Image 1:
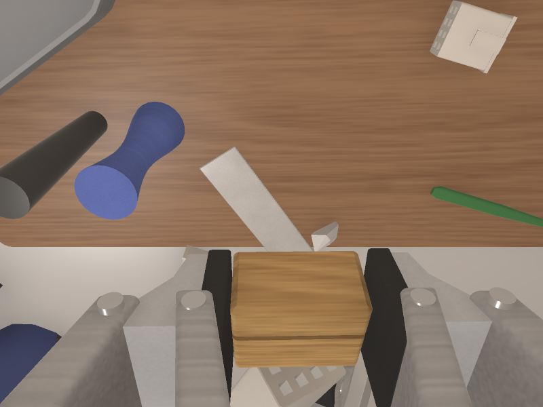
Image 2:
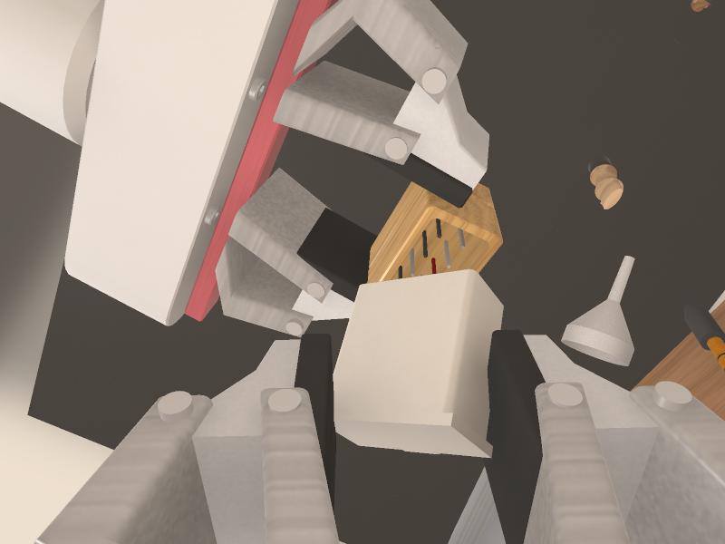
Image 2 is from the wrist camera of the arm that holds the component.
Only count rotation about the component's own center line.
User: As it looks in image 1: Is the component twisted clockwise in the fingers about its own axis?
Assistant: yes
